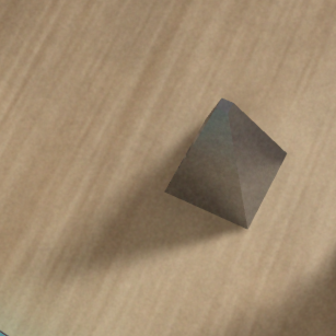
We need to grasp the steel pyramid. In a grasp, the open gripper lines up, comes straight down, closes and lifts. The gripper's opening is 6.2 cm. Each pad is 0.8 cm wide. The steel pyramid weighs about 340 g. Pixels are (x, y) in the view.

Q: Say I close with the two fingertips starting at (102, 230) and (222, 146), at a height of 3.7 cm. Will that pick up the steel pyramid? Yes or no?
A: No
